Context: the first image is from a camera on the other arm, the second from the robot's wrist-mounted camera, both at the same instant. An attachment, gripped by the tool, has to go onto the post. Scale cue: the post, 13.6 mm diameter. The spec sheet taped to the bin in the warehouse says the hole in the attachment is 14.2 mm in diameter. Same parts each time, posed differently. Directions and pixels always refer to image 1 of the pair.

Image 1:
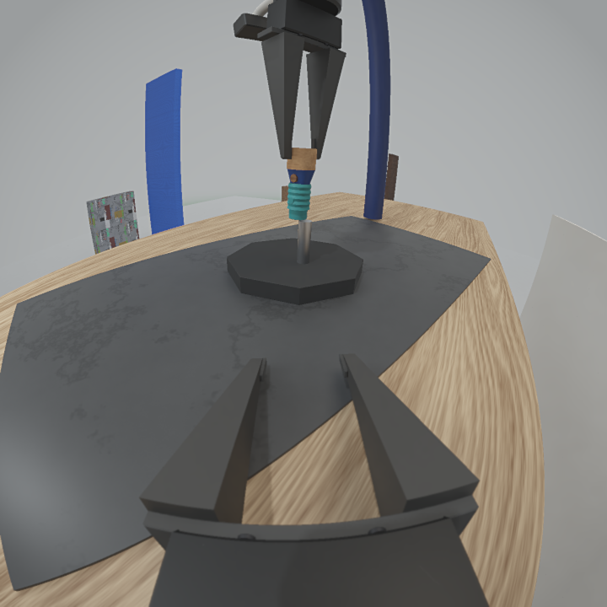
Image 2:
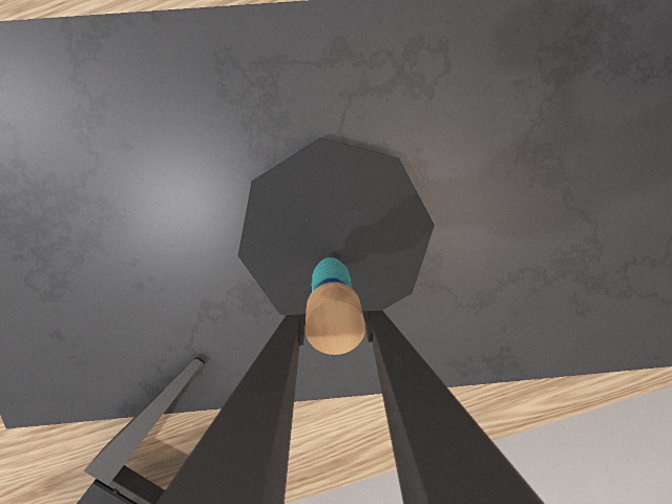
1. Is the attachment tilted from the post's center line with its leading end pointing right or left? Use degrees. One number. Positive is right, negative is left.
-1
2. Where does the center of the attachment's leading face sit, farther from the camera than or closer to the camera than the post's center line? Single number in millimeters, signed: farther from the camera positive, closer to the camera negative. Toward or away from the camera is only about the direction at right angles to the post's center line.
3.9
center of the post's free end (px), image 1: (305, 220)
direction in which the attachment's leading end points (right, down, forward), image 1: [-0.07, 0.86, 0.51]

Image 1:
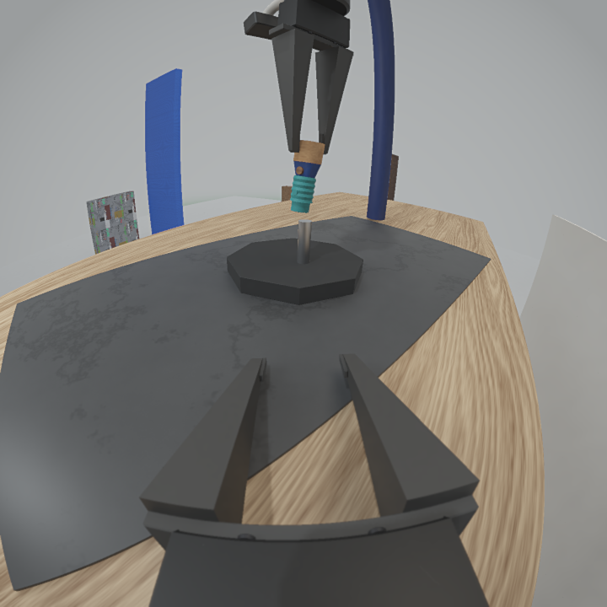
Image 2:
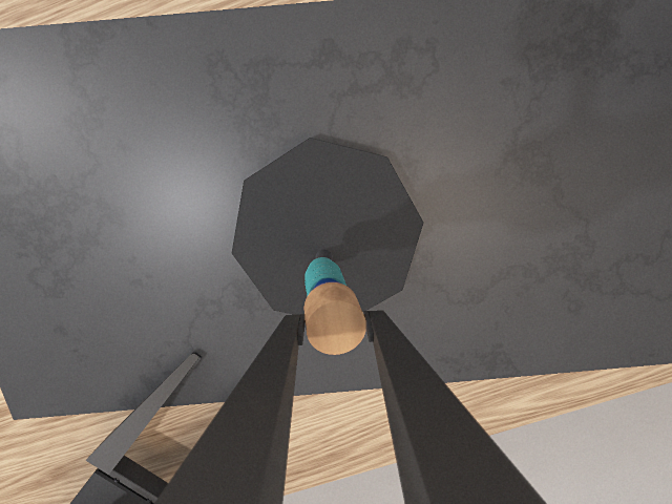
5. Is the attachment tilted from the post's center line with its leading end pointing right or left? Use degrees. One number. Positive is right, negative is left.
-6
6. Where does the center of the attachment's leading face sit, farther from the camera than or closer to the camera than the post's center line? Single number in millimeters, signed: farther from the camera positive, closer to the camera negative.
5.7
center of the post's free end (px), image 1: (305, 220)
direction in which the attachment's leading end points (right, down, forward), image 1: [-0.15, 0.88, 0.44]

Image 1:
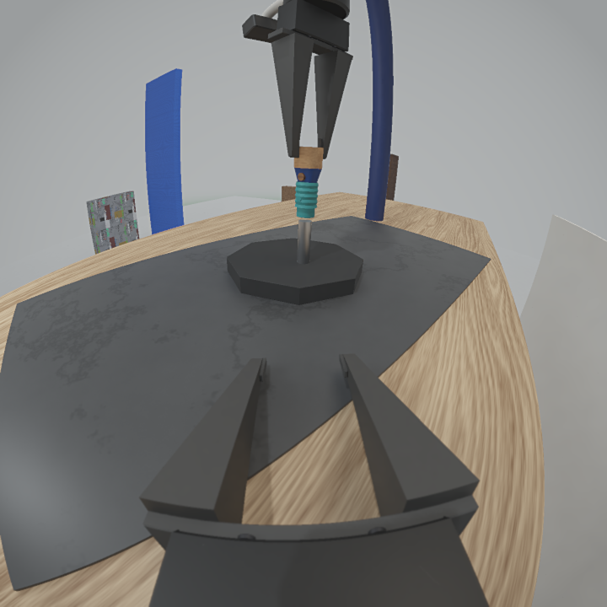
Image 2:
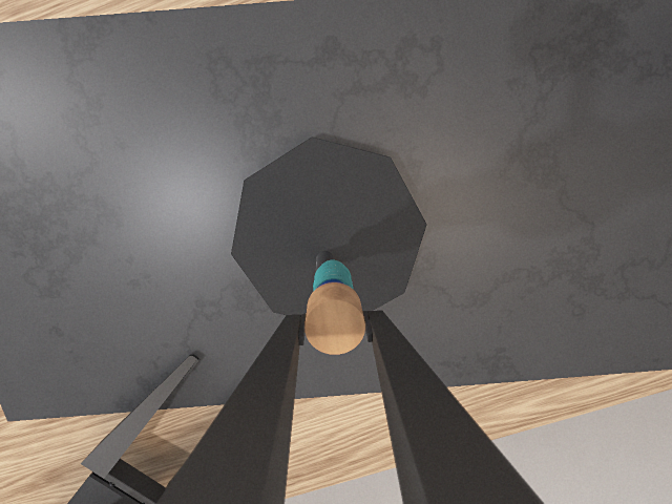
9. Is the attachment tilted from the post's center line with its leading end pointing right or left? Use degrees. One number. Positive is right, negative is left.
0
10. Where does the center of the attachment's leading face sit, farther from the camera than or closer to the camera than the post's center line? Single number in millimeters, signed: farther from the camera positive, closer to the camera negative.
7.9
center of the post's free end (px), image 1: (305, 220)
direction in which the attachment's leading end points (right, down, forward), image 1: [-0.05, 0.87, 0.49]

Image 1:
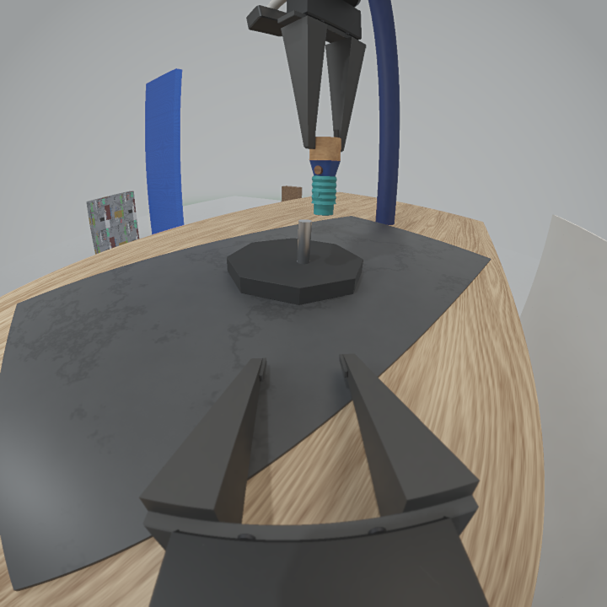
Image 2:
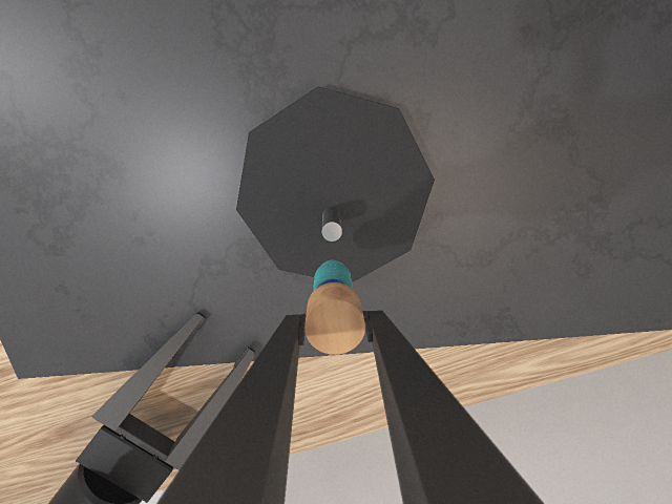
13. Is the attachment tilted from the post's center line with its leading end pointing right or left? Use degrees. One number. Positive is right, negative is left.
2
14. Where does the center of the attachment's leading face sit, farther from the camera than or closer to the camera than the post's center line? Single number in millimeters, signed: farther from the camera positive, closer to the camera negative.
-18.4
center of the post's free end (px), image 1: (305, 220)
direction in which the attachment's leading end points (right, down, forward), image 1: [-0.01, 0.89, 0.45]

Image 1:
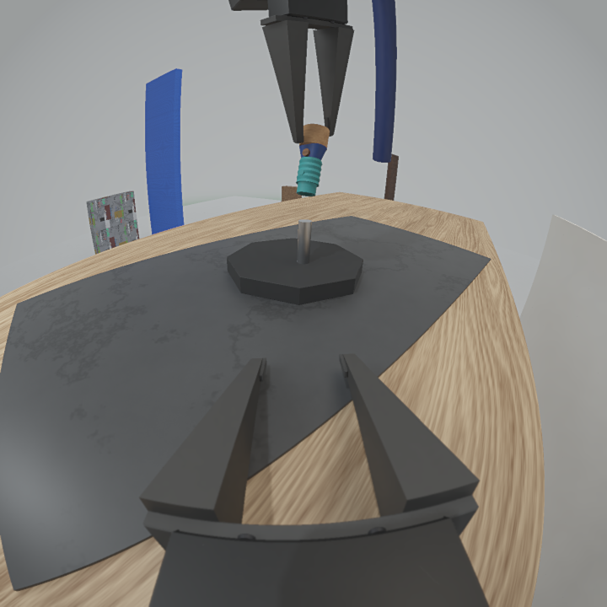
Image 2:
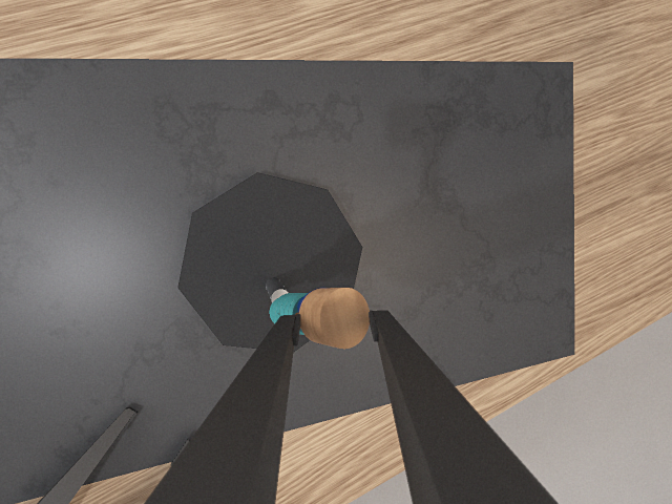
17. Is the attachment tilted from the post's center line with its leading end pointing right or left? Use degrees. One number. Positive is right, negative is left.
-5
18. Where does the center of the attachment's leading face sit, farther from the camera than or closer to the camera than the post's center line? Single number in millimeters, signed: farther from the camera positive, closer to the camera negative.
-2.3
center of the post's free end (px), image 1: (305, 220)
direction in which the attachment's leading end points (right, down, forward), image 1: [-0.14, 0.98, 0.16]

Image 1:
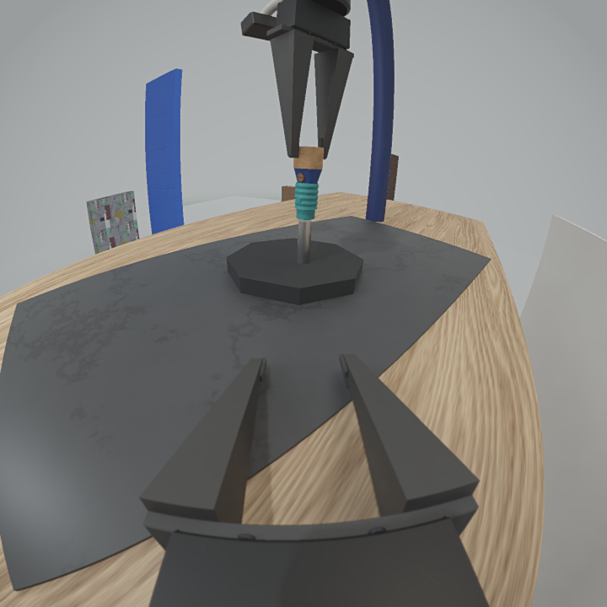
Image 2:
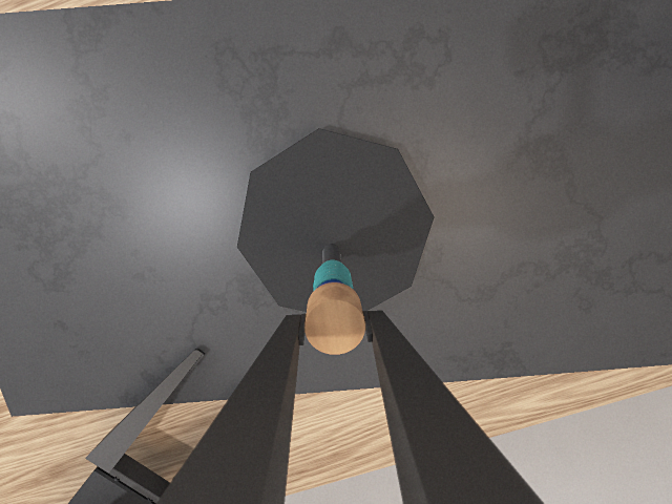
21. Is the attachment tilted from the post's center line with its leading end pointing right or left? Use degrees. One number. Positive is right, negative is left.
0
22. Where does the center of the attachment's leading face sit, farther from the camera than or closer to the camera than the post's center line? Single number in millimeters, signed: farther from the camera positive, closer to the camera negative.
0.0
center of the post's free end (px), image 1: (305, 220)
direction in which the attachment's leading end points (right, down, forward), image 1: [-0.05, 0.87, 0.49]
